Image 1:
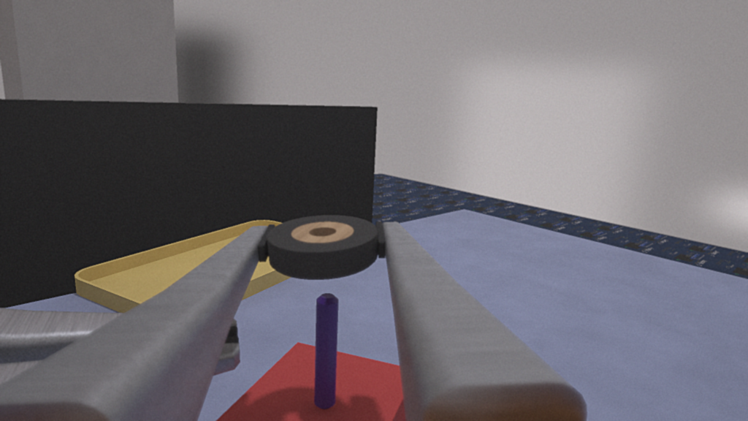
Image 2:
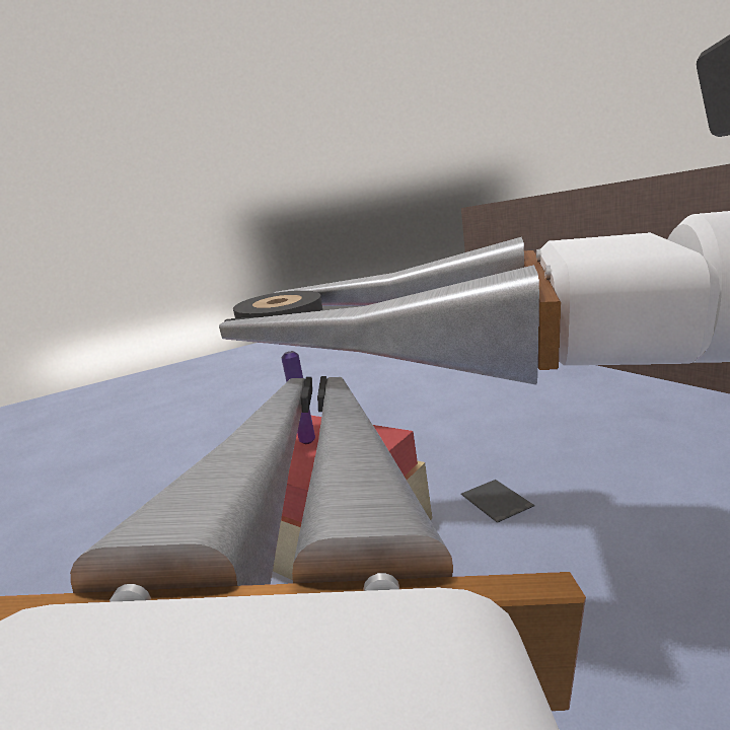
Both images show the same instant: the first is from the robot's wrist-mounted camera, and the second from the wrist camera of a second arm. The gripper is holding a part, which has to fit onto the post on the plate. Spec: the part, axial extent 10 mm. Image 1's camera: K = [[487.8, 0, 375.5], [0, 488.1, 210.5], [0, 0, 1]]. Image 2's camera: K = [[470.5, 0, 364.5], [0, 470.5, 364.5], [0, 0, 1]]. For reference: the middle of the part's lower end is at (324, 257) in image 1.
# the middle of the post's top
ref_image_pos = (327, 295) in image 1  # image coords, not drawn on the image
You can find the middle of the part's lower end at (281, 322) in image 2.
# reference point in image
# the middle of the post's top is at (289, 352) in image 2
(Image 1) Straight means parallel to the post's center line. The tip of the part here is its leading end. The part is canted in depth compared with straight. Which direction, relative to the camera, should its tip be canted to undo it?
Toward the camera
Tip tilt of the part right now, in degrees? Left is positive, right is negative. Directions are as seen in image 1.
-4°
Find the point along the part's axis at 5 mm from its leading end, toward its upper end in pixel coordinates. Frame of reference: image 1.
(323, 244)
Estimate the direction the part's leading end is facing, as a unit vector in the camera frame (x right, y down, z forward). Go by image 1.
[0.02, 0.96, 0.29]
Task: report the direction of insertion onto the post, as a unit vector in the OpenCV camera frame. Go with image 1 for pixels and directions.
[-0.05, 0.97, 0.24]
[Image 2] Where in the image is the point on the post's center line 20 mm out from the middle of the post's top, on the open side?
(280, 309)
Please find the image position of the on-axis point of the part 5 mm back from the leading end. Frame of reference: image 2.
(279, 311)
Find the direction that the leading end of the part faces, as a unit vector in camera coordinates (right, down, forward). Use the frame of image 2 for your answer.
[0.12, 0.93, 0.36]
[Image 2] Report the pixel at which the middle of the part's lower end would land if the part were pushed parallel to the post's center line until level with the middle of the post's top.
(287, 353)
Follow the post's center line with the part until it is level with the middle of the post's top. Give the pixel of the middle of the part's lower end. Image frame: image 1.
(323, 295)
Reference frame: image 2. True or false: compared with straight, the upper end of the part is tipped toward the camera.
True
